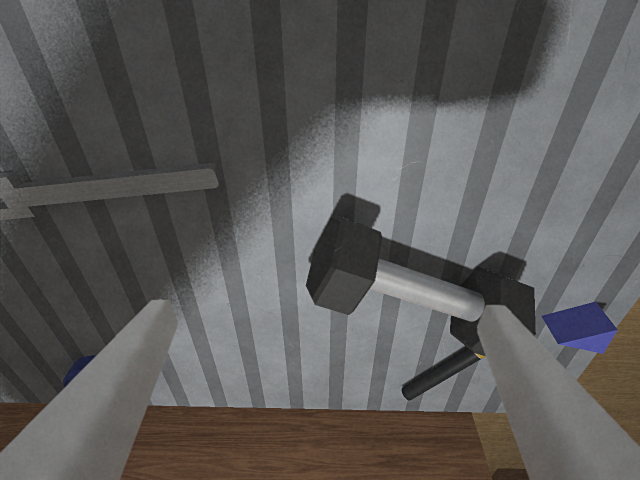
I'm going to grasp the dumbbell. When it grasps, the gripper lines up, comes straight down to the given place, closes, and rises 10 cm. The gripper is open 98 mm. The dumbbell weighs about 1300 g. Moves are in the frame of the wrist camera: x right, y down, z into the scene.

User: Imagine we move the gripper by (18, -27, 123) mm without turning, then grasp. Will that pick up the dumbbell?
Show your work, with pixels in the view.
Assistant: Open fingertips: (276, 233) and (425, 235)
Their height above the table: 40 mm
Way in: clear.
The fingers overlap it by 16 mm from their tips.
They meet a corner or a slope.
That's too steep for friction to hold.
Answer: No.
